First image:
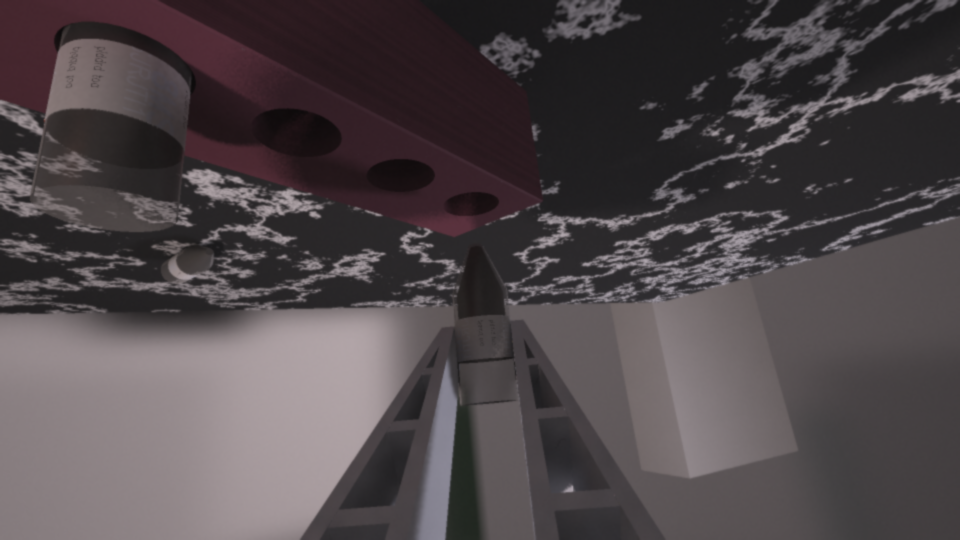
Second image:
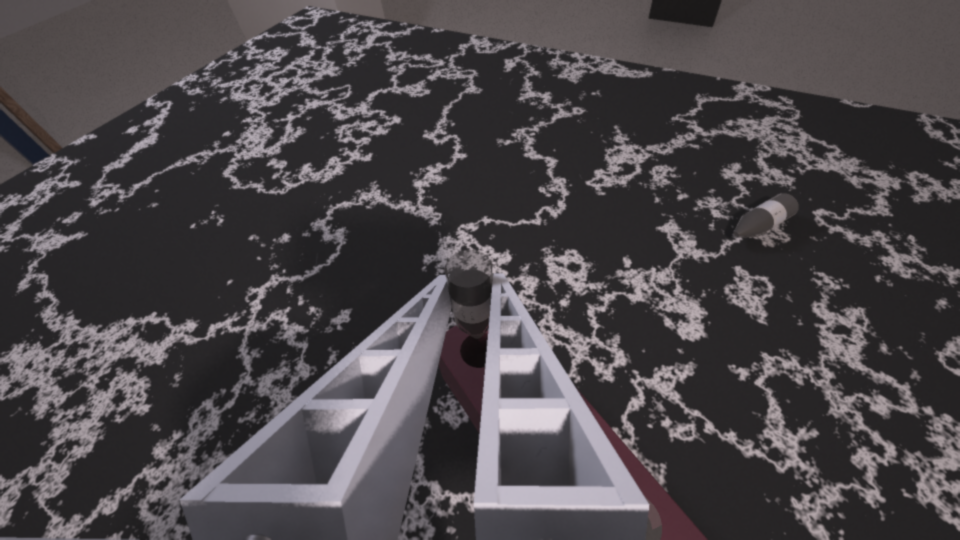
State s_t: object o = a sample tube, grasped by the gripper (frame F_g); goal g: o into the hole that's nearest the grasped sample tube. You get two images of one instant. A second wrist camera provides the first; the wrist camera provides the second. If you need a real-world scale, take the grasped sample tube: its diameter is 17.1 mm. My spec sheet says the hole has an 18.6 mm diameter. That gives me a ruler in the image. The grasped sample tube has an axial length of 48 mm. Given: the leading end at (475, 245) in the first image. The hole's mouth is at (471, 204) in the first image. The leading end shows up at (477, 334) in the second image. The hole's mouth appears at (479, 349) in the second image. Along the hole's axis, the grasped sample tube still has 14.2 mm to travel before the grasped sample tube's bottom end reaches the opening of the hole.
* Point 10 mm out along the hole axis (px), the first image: (474, 233)
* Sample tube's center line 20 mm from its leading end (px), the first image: (481, 306)
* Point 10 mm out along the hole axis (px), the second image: (478, 339)
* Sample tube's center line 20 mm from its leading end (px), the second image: (474, 310)
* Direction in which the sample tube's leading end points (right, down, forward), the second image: [0.06, 0.61, 0.79]
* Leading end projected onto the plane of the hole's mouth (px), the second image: (479, 349)
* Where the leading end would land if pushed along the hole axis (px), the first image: (471, 205)
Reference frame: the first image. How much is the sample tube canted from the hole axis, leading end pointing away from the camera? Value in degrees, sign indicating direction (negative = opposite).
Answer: 0
